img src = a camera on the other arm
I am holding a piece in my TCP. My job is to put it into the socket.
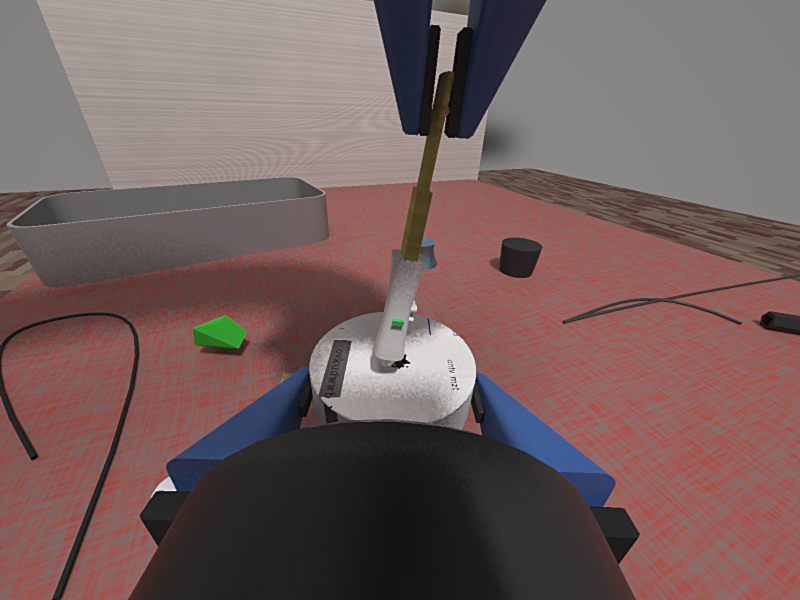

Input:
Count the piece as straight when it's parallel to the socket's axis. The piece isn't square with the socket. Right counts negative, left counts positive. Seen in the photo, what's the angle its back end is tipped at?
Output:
-9°

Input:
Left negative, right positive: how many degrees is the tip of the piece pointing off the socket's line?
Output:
-9°

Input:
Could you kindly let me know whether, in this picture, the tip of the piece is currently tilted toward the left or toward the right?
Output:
The tip is tilted toward the left.

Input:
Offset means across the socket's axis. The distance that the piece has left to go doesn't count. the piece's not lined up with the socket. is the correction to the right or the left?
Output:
to the right

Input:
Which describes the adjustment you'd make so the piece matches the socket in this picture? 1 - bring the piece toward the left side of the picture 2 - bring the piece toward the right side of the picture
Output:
2

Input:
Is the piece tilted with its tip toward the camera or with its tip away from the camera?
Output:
It's tilted 6° with its tip toward the camera.

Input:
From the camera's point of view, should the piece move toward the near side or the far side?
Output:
Toward the far side.

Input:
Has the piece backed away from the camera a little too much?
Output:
No

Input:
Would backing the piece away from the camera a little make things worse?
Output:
No
